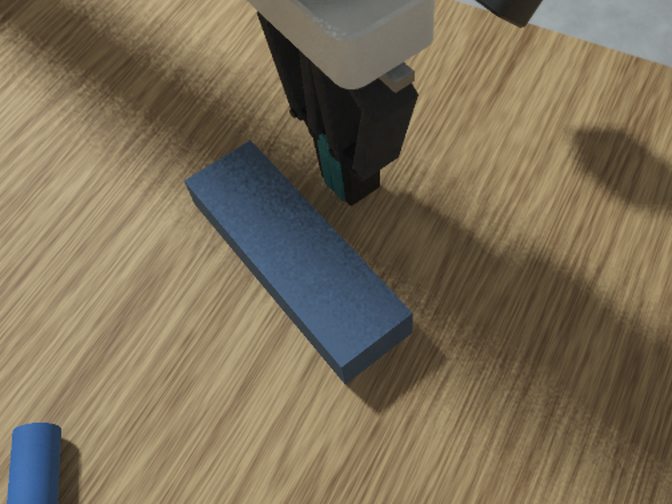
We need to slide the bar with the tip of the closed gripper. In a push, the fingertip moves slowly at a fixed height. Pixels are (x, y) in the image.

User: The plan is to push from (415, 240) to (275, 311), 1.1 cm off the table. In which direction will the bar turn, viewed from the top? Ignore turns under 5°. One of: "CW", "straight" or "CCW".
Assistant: CW
